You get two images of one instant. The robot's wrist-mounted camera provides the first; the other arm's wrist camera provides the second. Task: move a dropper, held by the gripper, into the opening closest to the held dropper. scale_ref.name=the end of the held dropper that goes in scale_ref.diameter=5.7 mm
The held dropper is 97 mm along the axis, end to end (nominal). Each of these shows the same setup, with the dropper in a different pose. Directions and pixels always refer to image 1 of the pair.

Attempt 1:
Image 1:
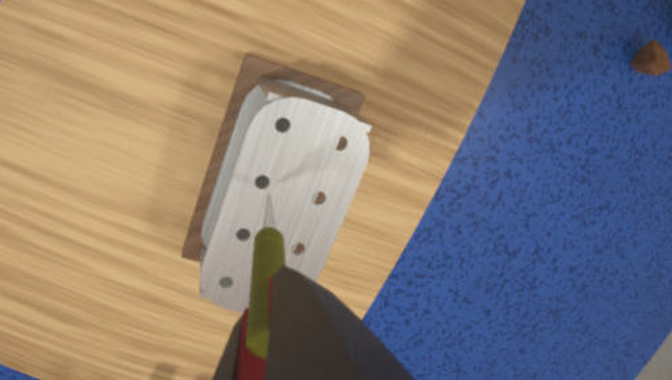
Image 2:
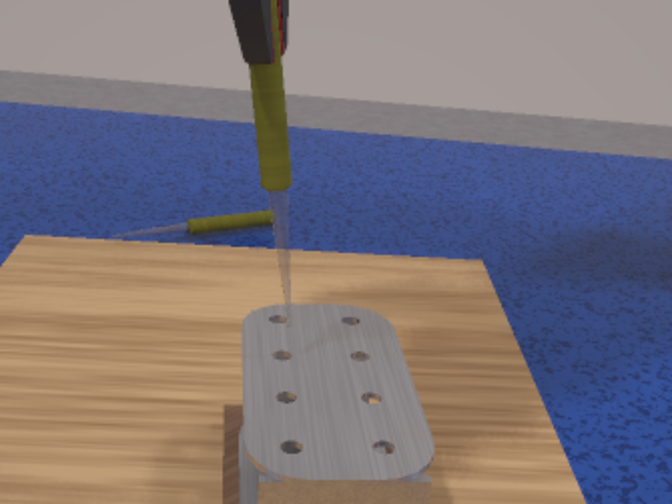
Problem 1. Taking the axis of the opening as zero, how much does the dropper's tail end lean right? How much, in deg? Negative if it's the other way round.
-4.9
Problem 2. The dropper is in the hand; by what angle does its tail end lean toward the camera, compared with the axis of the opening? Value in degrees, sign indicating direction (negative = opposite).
+6.3
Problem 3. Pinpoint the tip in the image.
(269, 194)

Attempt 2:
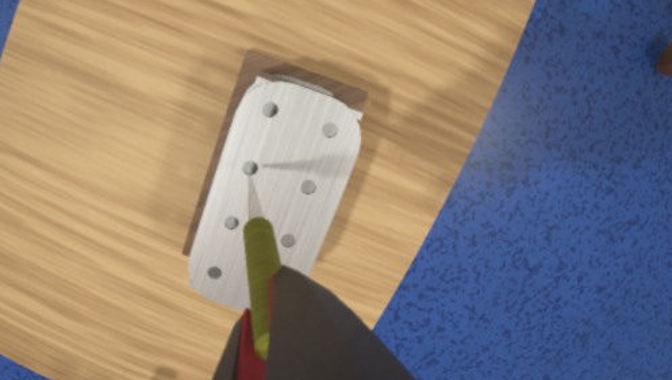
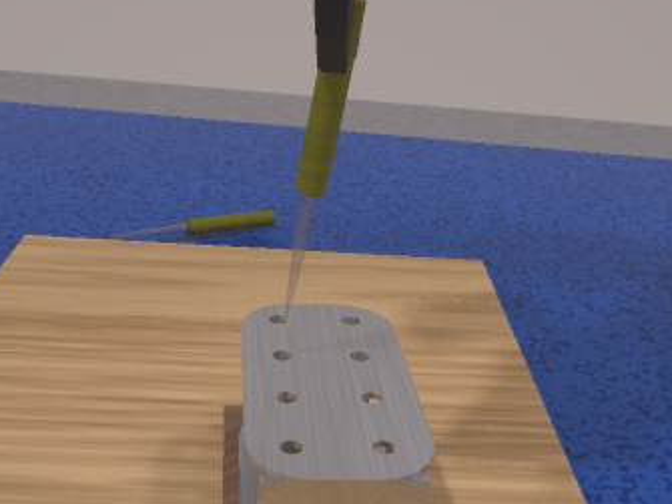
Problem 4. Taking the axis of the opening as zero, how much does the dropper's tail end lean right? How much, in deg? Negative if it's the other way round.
+5.5
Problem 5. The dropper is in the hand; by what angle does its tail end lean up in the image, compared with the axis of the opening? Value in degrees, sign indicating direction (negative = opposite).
-5.6
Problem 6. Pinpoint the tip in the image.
(249, 175)

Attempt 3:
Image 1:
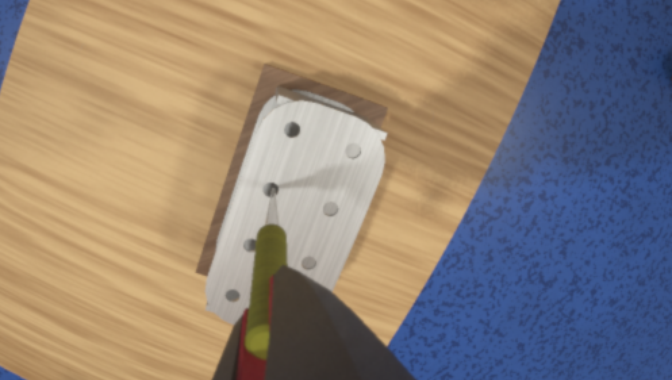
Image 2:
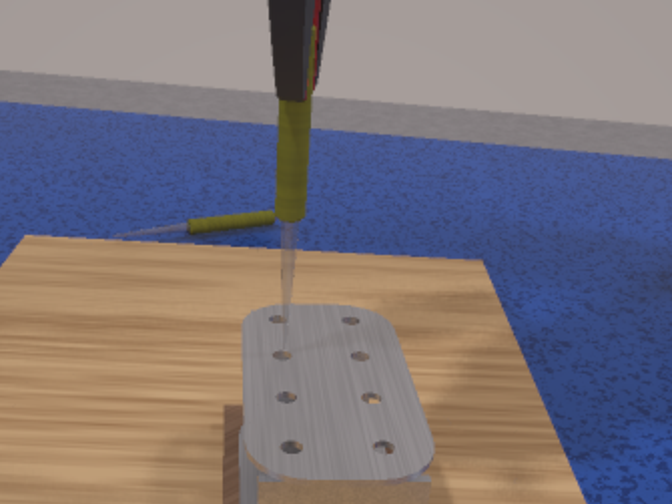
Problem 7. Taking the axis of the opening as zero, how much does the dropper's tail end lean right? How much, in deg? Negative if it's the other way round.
-1.0
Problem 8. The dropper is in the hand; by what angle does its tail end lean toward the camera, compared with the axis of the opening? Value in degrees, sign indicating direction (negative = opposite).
-1.6
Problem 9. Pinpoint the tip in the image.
(273, 189)

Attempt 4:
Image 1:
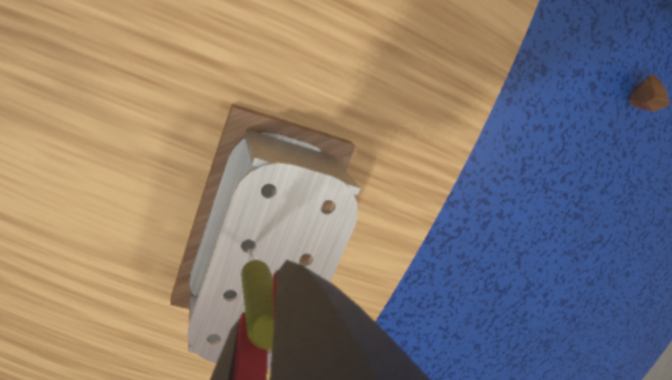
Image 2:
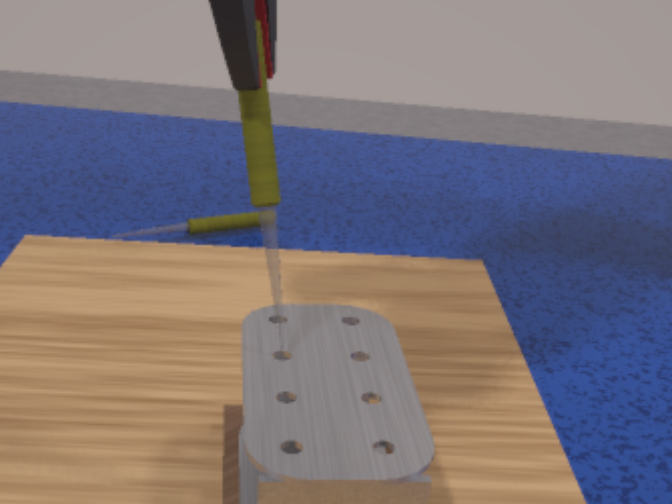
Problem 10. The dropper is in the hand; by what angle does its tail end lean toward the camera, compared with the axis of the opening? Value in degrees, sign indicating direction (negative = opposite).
+19.8
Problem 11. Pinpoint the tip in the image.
(249, 249)
